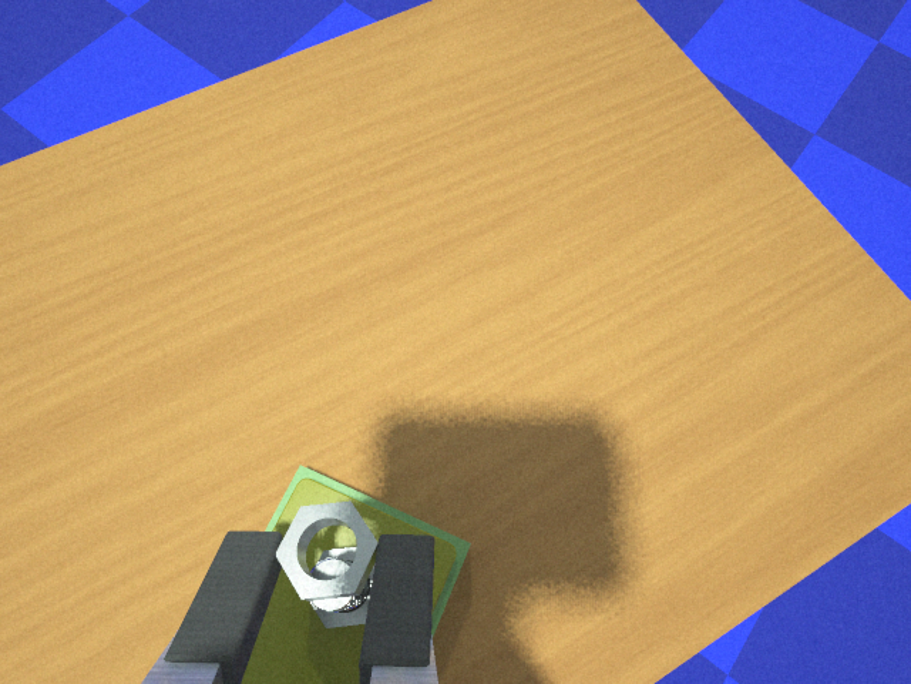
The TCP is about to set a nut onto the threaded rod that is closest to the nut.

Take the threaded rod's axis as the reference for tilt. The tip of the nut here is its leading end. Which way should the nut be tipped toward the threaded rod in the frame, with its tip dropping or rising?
rising
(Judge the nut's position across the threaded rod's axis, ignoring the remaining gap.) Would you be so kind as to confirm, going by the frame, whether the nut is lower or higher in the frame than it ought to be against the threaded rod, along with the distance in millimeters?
Higher, 6 mm
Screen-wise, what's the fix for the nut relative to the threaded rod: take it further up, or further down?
Take it further down on the screen.
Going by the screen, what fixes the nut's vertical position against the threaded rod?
Bring it lower
